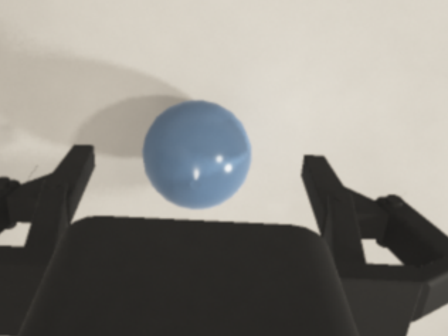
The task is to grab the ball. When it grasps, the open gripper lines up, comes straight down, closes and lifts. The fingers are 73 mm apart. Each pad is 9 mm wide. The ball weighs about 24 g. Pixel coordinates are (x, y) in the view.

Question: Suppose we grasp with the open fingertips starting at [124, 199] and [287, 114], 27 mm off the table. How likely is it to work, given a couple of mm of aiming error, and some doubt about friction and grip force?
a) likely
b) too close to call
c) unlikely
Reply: b
